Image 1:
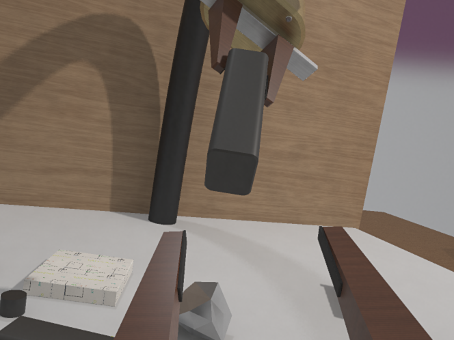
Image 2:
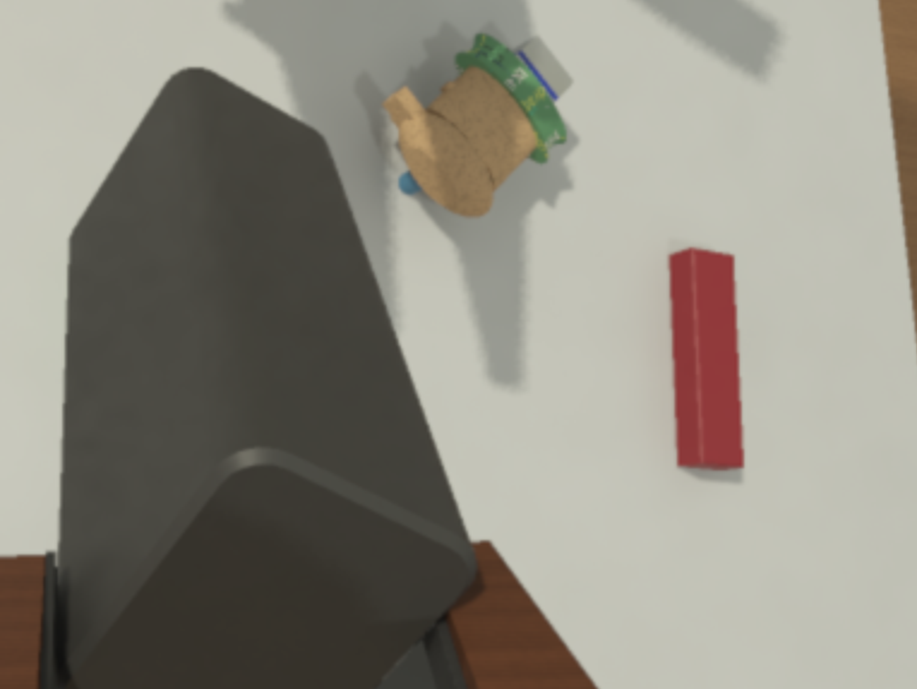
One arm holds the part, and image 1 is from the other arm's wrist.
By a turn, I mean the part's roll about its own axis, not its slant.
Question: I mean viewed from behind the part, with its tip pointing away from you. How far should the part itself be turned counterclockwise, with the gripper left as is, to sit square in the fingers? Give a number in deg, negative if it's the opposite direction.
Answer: +32

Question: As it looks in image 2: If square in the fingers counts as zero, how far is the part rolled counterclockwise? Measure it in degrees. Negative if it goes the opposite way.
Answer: -32

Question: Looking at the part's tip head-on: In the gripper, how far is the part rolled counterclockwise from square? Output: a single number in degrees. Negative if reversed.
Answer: +32

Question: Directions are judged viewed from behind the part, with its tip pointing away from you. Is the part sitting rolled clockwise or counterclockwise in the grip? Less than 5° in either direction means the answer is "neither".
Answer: Clockwise
